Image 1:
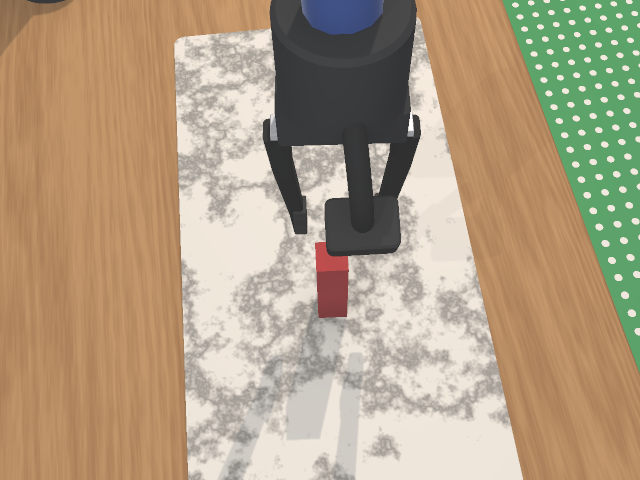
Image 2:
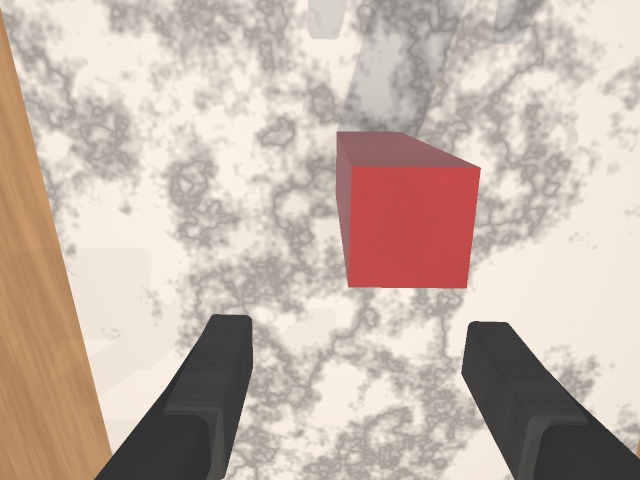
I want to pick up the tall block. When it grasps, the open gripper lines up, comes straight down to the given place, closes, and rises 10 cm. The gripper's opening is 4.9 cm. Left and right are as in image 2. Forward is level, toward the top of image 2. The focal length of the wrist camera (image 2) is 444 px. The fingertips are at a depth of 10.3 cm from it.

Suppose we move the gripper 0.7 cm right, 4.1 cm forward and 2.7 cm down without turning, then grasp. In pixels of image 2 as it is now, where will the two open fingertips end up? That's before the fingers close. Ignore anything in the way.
(288, 149) and (476, 154)

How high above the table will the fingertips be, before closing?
4.8 cm

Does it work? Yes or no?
Yes
